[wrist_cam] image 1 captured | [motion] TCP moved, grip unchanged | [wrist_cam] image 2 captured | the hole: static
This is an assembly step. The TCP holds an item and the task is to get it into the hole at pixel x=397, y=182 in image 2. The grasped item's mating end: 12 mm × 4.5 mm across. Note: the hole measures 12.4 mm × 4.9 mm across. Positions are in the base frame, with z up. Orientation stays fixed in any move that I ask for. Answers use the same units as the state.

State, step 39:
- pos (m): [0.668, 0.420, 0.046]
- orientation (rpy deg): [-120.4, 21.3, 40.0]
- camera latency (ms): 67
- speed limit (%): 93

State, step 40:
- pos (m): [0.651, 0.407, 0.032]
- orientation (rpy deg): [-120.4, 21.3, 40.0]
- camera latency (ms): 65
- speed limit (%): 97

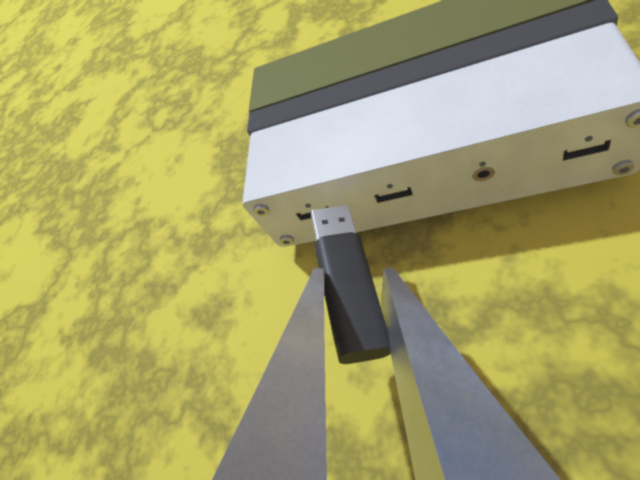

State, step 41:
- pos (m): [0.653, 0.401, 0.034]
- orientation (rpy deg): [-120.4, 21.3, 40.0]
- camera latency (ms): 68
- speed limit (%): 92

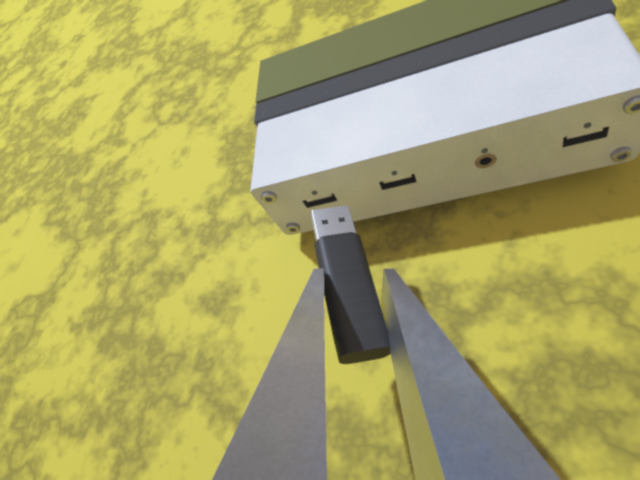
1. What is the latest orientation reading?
[-120.4, 21.3, 40.0]
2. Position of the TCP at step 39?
[0.668, 0.420, 0.046]
